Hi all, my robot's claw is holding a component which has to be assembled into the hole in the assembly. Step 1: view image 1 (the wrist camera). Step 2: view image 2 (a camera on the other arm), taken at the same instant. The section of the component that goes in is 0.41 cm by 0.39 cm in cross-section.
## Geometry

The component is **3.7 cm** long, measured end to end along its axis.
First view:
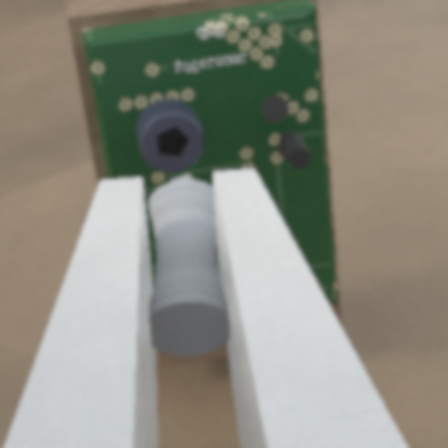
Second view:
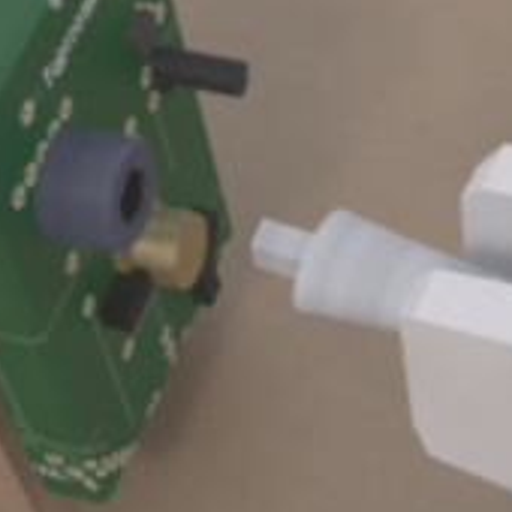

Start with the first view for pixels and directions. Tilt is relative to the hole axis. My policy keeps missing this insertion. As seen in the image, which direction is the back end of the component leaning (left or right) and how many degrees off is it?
Left, 7 degrees
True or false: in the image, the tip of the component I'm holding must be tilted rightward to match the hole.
False
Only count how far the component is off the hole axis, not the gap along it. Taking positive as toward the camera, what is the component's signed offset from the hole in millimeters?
-2.4 mm
